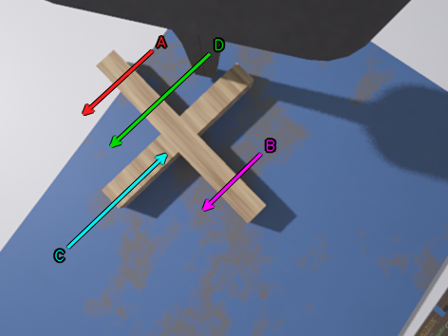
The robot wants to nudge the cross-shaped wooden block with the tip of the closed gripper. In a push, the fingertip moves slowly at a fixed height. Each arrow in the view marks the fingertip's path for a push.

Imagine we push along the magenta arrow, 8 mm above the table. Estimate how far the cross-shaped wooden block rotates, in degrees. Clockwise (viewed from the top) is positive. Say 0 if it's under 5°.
27
